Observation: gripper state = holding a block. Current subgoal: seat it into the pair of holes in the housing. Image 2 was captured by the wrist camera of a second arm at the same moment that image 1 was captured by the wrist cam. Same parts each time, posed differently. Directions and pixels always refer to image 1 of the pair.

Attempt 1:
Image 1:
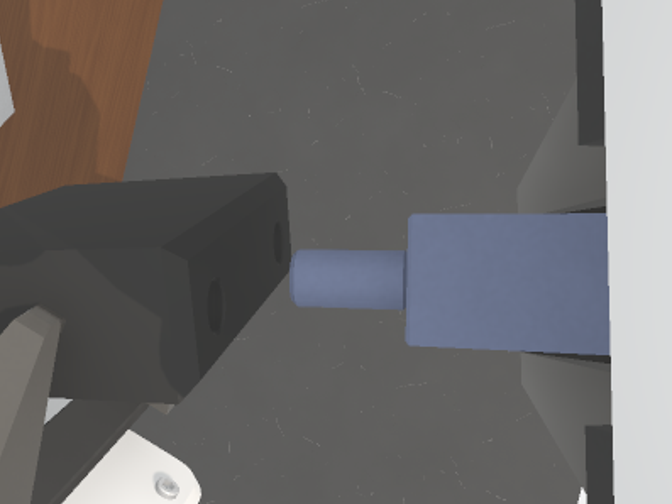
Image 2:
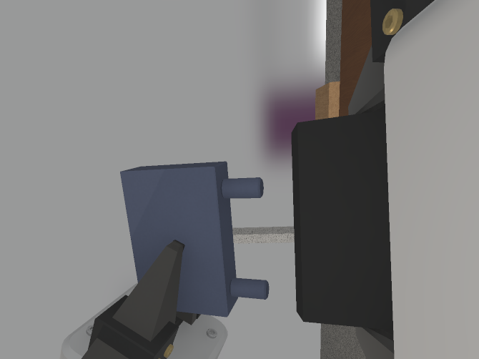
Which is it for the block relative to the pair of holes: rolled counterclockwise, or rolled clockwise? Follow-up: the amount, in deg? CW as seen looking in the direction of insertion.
Clockwise, 16°
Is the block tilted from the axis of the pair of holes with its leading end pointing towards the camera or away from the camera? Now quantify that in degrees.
Towards, 3°
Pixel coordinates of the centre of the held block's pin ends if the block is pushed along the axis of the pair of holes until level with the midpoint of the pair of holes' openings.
[240, 279]

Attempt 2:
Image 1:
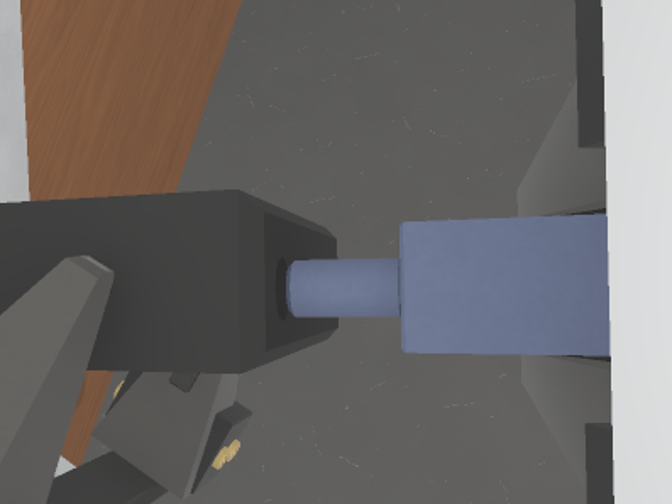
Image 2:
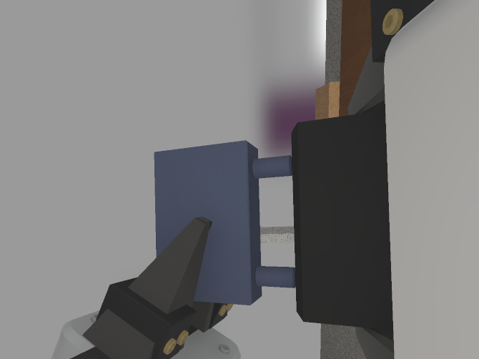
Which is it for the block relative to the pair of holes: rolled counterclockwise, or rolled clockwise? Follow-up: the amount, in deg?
0°
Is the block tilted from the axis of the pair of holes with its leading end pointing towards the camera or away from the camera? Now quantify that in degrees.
0°
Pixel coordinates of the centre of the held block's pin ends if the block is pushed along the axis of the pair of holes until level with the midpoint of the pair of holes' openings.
[309, 288]
